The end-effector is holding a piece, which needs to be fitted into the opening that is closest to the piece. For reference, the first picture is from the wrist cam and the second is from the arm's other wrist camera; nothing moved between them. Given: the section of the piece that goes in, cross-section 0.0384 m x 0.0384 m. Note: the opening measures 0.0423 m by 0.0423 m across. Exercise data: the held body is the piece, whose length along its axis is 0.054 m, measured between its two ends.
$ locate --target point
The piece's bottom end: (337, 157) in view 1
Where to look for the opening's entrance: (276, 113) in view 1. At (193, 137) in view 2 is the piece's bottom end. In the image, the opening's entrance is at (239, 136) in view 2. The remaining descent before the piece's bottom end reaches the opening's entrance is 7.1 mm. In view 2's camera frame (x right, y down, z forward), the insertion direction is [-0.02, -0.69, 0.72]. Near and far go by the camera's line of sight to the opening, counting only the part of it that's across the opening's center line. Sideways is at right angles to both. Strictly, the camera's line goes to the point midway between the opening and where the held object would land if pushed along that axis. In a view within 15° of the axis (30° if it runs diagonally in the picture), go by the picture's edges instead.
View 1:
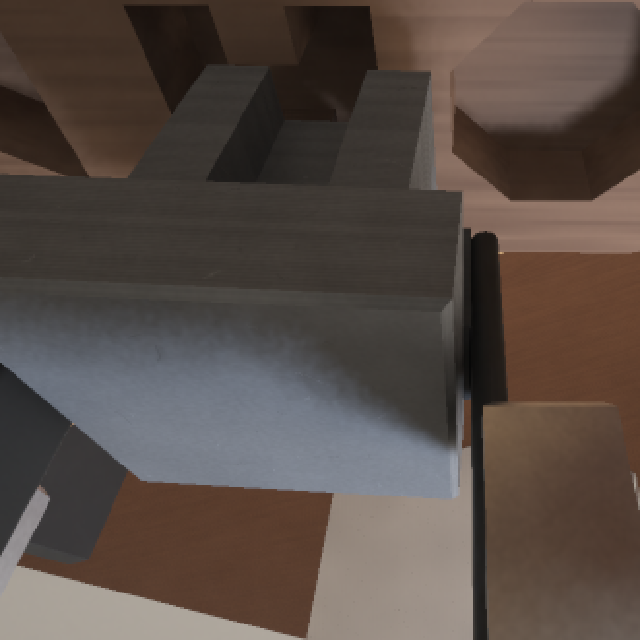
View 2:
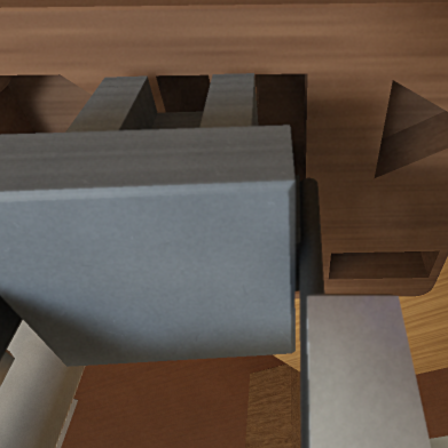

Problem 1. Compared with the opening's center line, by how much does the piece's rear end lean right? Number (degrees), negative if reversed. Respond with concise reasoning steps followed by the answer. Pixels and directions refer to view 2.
Leading end at (193, 137)
50 mm back along its center line: (157, 279)
If it were straight, that would be at (149, 285)
The difference has a component of 6.9 px right
At about 5.31 px/mm, that's 6.9 / 5.31 = 1.3 mm
Its rear end leans asin(1.3 / 50) = 1° that way, so its leading end points left
=> 1
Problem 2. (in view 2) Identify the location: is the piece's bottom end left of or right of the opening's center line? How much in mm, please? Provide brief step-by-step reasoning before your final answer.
Leading end at (193, 137), opening at (239, 136)
Gap along the axis ≈ 7.1 mm
Pushed straight in, it lands at (197, 123)
Its miss has a component of 44.1 px left
Scale that way ≈ 3.29 px/mm
Offset = 44.1 / 3.29 = 13.4 mm
=> Left, 13.4 mm
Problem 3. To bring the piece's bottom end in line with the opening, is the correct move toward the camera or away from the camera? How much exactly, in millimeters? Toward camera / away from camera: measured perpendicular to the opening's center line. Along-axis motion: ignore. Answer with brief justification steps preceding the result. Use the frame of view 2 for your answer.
View 2: leading end at (193, 137), opening at (239, 136)
View 1: leading end at (337, 157), opening at (276, 113)
Let g be the gap along the axis, d the offset away from view 2's camera, and s the offset to the right in view 2
s ≈ -13.4 mm
In view 2 it looks 2.3 mm out along the axis: 0.59 g + 0.8 d + 0.07 s = 2.3
In view 1 it looks 2.4 mm out along the axis: 0.6 g - 0.77 d + 0.21 s = 2.4
Solving: g = 7.1 mm, d = -1.2 mm
=> Away, 1.2 mm
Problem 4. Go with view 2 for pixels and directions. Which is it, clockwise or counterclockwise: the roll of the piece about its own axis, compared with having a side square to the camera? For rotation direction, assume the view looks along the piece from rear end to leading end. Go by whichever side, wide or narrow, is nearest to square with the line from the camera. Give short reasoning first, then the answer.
Across its leading end, its midline runs from (127, 139) to (259, 134)
Square to the camera, that would run from (124, 118) to (256, 154)
So it's rolled about 22° counterclockwise
=> Counterclockwise
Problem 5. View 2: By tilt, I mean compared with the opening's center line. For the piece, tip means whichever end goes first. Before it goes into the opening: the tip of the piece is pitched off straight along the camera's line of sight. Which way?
Away from the lens
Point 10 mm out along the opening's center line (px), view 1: (263, 143)
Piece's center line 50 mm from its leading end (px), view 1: (259, 390)
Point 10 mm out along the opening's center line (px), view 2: (236, 156)
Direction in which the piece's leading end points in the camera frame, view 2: [-0.06, -0.67, 0.74]
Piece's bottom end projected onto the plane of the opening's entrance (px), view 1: (343, 136)
